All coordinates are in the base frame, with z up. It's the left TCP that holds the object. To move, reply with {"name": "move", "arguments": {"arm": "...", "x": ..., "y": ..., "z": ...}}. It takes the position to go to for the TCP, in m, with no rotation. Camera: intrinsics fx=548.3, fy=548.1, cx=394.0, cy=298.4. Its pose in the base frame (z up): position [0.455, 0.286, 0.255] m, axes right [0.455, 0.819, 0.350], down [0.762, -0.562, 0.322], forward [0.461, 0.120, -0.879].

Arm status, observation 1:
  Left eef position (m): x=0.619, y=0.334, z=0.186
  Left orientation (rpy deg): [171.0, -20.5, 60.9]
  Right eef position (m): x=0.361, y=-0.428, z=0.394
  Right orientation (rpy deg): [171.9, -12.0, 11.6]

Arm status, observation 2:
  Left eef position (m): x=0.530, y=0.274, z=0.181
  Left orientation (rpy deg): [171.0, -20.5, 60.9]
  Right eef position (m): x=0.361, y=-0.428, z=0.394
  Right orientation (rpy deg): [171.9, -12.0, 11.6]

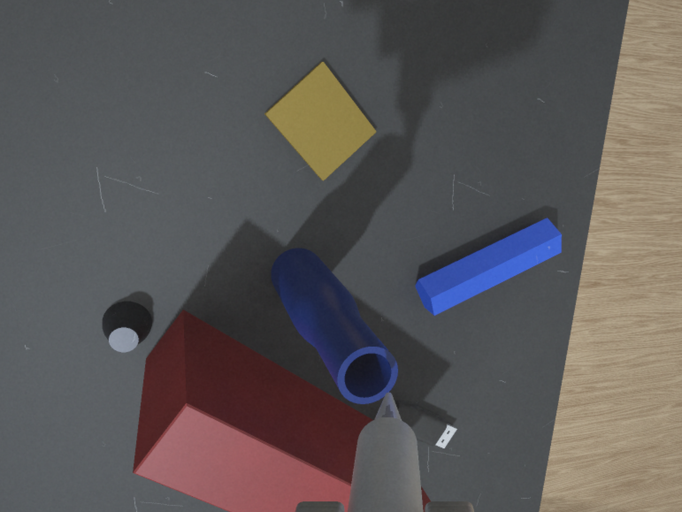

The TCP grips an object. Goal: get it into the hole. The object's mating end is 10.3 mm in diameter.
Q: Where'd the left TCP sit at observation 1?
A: x=0.619, y=0.334, z=0.186
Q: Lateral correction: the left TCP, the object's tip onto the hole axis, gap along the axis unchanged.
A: {"name": "move", "arguments": {"arm": "left", "x": 0.526, "y": 0.272, "z": 0.181}}
